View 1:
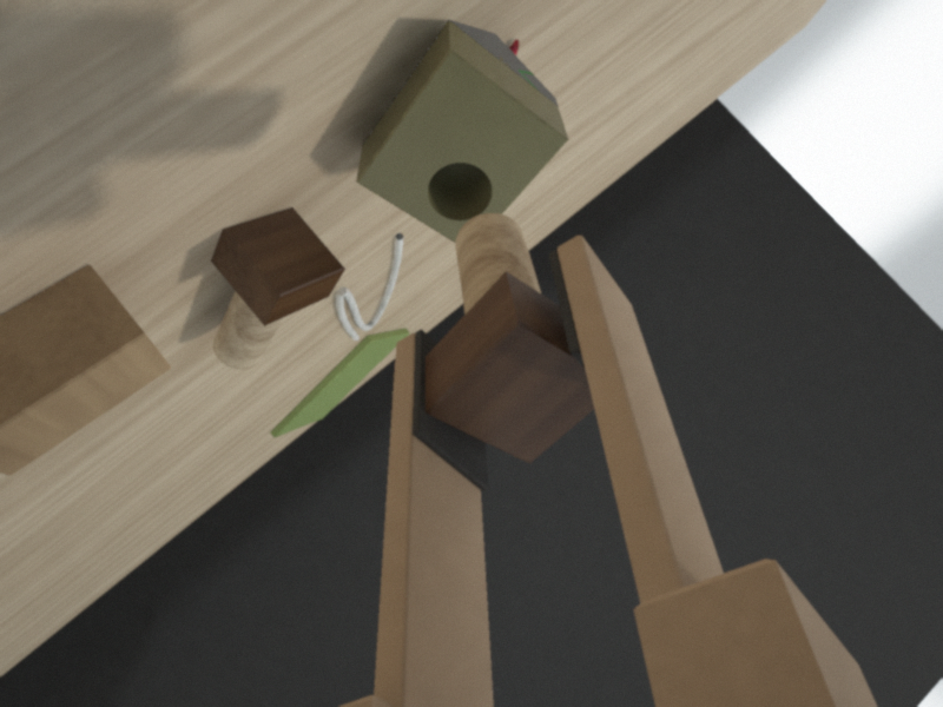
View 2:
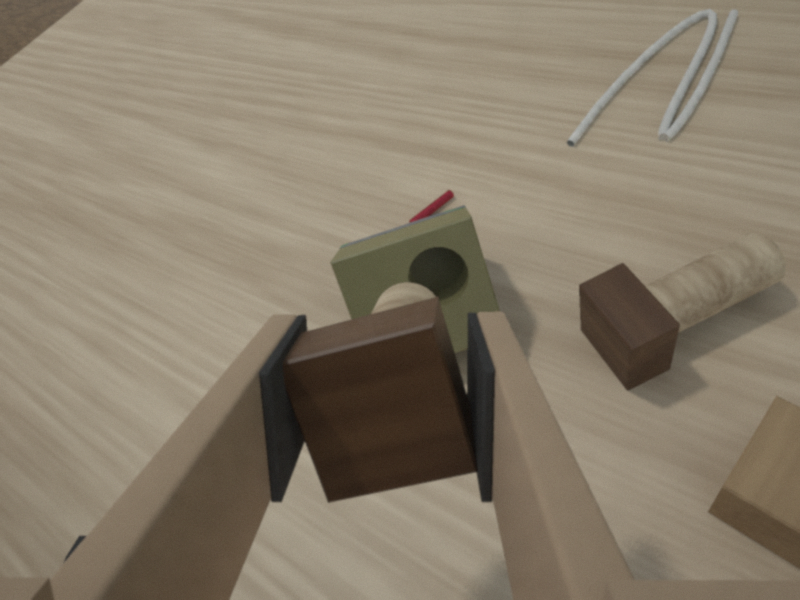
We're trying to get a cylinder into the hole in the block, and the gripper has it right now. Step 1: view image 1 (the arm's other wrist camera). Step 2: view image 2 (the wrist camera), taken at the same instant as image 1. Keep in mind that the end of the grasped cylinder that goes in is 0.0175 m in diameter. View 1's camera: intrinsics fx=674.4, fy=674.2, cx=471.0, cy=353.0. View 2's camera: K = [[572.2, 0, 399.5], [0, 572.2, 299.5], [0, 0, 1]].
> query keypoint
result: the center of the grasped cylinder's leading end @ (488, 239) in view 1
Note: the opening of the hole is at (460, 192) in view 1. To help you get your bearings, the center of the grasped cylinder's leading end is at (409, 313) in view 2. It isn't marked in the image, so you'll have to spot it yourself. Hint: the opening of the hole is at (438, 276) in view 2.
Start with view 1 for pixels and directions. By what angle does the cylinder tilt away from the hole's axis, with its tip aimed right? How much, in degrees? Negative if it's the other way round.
-3

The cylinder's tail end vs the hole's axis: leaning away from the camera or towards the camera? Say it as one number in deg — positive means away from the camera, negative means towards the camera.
-2

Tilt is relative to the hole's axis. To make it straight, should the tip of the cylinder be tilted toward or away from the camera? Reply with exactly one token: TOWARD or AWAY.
TOWARD

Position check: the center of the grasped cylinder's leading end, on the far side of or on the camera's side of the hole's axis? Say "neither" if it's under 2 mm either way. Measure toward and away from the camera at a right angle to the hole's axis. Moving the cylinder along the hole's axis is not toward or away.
camera's side

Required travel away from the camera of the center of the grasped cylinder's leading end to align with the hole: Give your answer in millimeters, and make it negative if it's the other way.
+6

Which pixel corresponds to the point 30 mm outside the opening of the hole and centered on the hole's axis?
(463, 249)

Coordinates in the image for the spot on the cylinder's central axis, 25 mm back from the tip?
(501, 296)

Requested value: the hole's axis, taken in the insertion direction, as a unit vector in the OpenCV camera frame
[-0.04, -0.68, 0.74]

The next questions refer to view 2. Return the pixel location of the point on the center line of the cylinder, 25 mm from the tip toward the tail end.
(399, 346)

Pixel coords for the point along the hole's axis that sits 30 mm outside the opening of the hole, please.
(442, 302)

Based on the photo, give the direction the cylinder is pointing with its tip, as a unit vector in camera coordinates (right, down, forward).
[0.10, -0.27, 0.96]

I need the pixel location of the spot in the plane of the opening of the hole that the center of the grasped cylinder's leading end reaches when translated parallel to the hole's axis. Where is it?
(410, 280)

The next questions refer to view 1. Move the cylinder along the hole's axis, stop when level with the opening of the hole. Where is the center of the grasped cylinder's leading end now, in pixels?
(481, 173)

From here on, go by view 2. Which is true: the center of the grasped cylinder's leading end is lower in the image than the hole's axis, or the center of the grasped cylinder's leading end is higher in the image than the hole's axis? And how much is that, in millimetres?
1 mm lower
